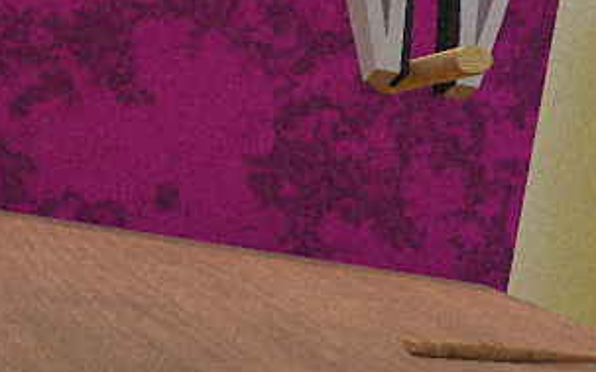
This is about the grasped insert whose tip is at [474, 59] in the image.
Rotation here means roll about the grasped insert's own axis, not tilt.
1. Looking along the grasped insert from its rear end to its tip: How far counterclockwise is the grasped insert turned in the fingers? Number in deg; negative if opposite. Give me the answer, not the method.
-12
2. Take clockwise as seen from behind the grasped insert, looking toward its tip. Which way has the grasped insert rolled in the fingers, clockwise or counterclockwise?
Clockwise
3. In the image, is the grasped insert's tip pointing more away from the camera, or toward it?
Toward
